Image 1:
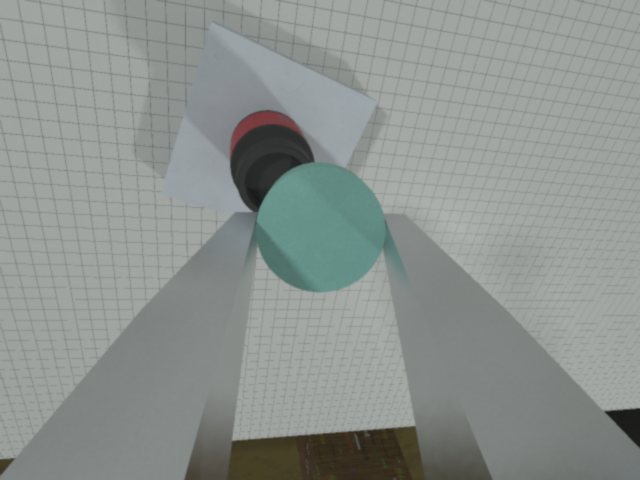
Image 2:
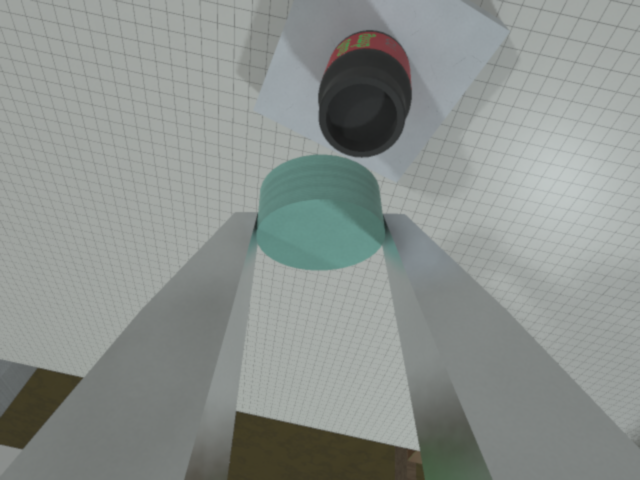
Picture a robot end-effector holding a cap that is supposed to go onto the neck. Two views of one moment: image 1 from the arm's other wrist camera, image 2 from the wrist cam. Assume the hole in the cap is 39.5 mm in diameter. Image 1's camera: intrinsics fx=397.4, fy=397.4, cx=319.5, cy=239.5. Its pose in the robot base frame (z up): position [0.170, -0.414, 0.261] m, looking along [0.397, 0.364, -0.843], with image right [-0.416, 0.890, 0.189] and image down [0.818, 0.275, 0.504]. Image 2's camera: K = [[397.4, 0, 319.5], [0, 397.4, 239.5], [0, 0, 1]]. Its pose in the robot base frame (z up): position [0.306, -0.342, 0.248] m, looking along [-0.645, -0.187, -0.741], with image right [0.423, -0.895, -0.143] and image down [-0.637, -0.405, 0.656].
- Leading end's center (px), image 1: x=319, y=220
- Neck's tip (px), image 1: x=277, y=184
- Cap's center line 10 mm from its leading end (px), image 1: x=320, y=226
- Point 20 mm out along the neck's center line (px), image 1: x=281, y=201
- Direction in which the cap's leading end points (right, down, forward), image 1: [-0.03, -0.27, 0.96]
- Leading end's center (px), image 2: x=319, y=197
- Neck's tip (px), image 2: x=361, y=119
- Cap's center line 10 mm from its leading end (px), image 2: x=320, y=219
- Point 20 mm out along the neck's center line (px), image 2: x=357, y=141
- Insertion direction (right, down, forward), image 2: [0.14, -0.66, 0.74]
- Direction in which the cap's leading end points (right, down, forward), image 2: [-0.02, -0.84, 0.55]
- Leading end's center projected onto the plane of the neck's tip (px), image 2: x=336, y=131
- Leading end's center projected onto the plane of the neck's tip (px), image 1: x=299, y=170
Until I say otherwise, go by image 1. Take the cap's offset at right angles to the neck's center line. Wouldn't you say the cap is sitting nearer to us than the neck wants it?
Yes
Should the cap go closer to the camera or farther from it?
Farther
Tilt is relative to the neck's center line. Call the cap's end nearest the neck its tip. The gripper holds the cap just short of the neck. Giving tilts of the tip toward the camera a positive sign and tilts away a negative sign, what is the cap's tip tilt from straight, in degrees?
-17°
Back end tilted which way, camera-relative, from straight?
Toward the camera.
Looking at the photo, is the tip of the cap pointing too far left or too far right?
It's pointing too far right.
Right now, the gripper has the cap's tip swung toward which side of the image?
Right
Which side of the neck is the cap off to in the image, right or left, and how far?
Right, 12.2 mm
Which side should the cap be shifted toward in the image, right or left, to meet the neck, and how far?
Left, 12.2 mm
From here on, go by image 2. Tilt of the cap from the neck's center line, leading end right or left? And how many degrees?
11° left
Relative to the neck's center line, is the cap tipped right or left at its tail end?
Right
